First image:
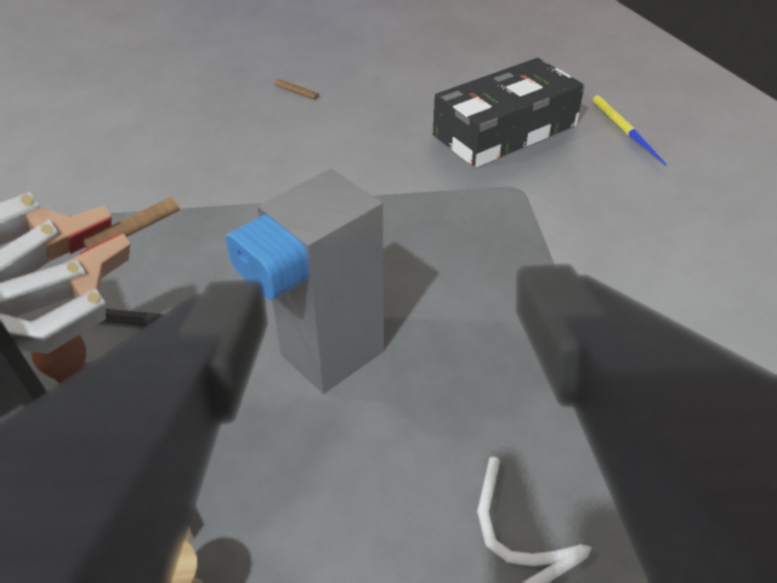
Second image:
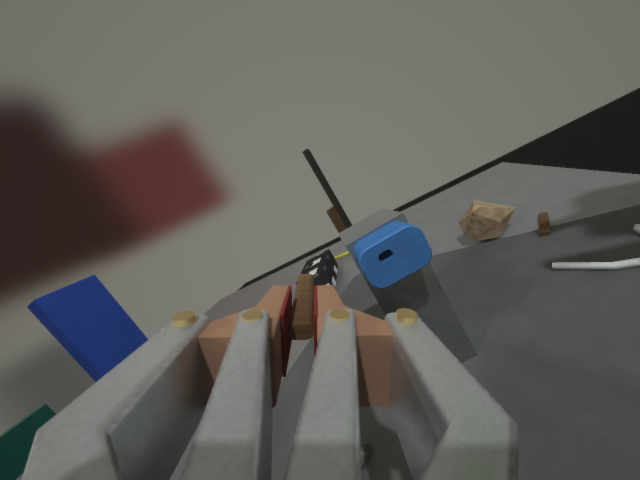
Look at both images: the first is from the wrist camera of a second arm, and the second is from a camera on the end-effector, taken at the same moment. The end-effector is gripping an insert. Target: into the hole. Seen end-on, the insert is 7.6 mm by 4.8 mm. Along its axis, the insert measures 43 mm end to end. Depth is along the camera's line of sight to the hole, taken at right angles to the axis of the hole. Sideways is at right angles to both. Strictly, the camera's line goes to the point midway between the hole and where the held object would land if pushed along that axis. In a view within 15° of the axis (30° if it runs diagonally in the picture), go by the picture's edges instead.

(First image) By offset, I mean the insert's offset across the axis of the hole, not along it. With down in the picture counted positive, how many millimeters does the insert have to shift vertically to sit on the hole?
34.7 mm

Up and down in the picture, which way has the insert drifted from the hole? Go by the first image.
Up

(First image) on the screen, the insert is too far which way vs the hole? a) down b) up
b

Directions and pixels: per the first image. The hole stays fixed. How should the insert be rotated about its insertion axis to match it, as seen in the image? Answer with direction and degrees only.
counterclockwise 31 degrees

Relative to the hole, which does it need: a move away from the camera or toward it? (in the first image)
toward

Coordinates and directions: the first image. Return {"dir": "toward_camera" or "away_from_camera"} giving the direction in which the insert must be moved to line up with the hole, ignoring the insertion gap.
{"dir": "toward_camera"}
